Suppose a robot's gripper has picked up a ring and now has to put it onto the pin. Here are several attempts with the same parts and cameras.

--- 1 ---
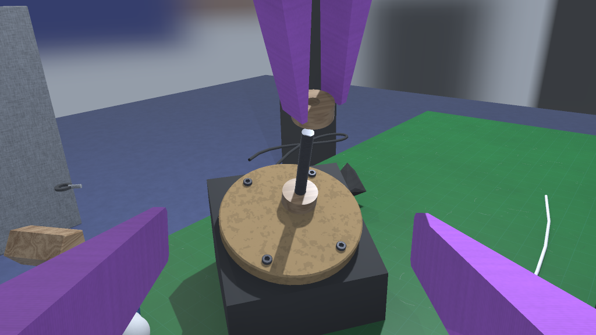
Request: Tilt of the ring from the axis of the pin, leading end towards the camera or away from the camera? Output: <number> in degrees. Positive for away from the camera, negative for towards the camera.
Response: 0
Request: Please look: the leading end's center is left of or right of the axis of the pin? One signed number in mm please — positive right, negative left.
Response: 1
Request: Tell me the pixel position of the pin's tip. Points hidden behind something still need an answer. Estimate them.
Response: x=308, y=132

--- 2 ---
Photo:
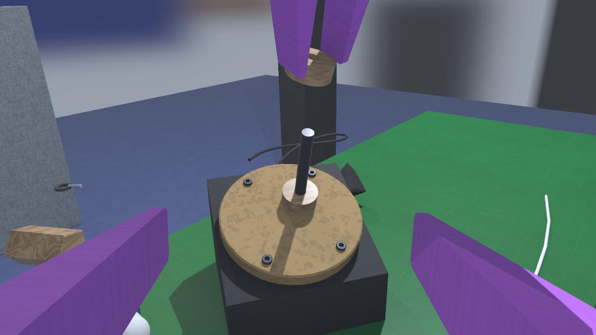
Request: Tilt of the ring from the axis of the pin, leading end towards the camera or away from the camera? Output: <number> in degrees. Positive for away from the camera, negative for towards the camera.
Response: -9
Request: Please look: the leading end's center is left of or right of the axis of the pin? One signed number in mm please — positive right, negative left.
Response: -4
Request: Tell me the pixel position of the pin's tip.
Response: x=308, y=132

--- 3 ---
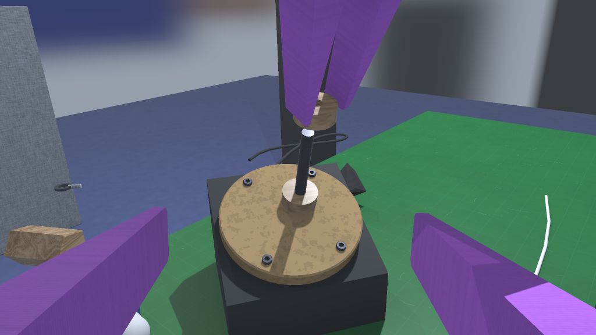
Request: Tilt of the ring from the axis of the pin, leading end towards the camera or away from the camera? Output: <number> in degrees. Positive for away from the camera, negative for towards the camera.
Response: -4
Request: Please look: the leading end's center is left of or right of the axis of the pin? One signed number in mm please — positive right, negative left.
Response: 3
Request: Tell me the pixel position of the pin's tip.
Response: x=308, y=132

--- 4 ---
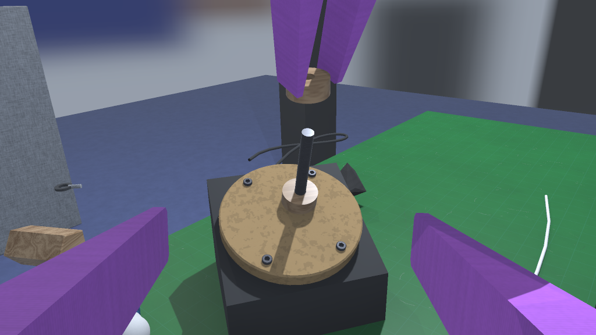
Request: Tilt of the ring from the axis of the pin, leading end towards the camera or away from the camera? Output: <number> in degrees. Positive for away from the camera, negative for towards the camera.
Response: -8
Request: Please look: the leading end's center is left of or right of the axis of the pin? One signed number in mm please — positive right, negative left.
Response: -3
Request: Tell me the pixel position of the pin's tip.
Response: x=308, y=132

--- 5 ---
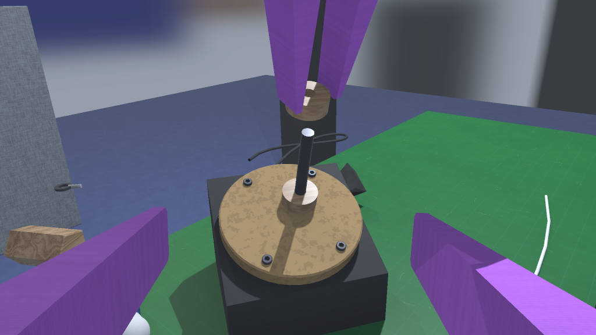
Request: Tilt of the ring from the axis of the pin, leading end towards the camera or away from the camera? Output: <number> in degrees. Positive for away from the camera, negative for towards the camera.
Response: 0
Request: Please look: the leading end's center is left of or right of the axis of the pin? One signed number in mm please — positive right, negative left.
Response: -2
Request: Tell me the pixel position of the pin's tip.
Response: x=308, y=132

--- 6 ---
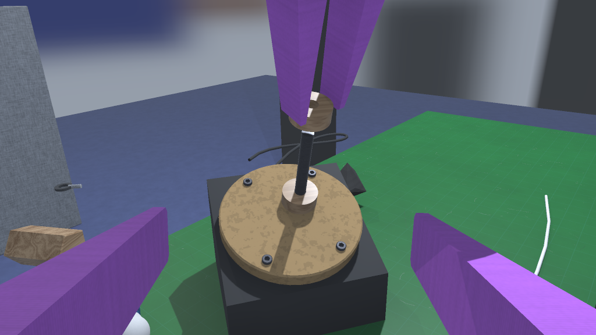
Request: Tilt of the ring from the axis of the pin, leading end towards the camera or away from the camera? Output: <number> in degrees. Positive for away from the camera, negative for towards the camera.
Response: 0
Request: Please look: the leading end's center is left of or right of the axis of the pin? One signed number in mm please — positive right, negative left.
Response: 0
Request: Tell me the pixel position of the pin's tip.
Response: x=308, y=132

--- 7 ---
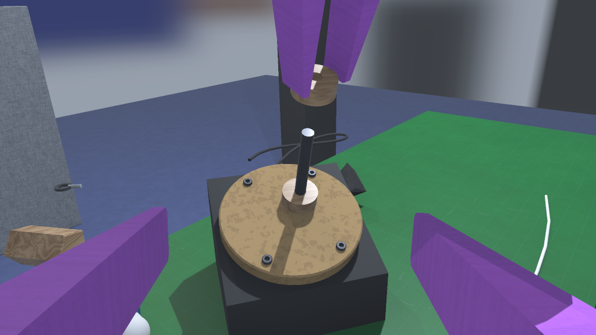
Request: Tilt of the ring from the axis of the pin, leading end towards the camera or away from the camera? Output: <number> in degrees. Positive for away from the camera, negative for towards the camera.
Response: 0
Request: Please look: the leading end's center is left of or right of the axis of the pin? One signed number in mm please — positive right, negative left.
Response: 0
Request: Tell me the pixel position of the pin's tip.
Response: x=308, y=132
